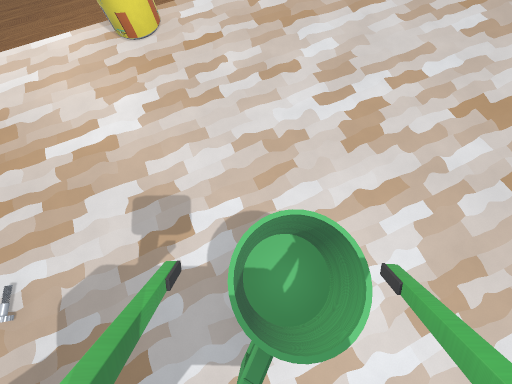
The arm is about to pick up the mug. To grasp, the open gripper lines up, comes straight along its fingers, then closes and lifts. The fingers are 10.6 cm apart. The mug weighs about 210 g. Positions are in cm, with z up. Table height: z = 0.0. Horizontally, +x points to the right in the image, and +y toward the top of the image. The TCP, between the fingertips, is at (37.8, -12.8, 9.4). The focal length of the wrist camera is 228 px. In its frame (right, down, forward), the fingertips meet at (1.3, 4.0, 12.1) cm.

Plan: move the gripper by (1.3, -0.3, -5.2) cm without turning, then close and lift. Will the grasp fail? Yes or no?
No

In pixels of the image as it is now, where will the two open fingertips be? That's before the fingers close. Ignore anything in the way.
(221, 272) and (364, 275)
